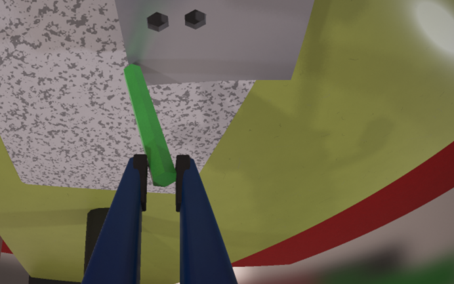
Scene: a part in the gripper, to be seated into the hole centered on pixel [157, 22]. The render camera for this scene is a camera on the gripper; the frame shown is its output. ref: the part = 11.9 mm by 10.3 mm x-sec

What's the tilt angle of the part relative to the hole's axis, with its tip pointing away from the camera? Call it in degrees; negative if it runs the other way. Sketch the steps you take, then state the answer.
Tip at (132, 71)
50 mm back along its center line: (148, 126)
If it were straight, that would be at (128, 134)
The difference has a component of 6.5 px closer to the camera
At about 1.21 px/mm, that's 6.5 / 1.21 = 5.4 mm
Its tail end leans asin(5.4 / 50) = 6° that way, so its tip points farther from the camera
Final answer: 6
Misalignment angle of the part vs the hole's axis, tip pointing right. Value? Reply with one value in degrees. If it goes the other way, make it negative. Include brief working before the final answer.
Tip at (132, 71)
50 mm back along its center line: (148, 126)
If it were straight, that would be at (128, 134)
The difference has a component of 19.8 px right
At about 1.97 px/mm, that's 19.8 / 1.97 = 10.1 mm
Its tail end leans asin(10.1 / 50) = 12° that way, so its tip points left
Final answer: -12
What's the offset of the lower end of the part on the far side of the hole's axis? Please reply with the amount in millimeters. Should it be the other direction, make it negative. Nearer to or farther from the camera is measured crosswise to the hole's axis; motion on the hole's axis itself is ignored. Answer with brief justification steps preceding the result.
Tip at (132, 71), hole at (157, 22)
Gap along the axis ≈ 5.5 mm
Pushed straight in, it lands at (132, 66)
Its miss has a component of 44.2 px farther from the camera
Scale that way ≈ 1.33 px/mm
Offset = 44.2 / 1.33 = 33.2 mm
Final answer: 33.2
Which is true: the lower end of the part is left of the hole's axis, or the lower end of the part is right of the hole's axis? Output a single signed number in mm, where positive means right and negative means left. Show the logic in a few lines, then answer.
Tip at (132, 71), hole at (157, 22)
Gap along the axis ≈ 5.5 mm
Pushed straight in, it lands at (132, 66)
Its miss has a component of 24.3 px left
Scale that way ≈ 1.68 px/mm
Offset = 24.3 / 1.68 = 14.5 mm
Final answer: -14.5
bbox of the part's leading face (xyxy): [123, 64, 140, 78]
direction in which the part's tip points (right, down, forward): [-0.24, -0.80, 0.55]
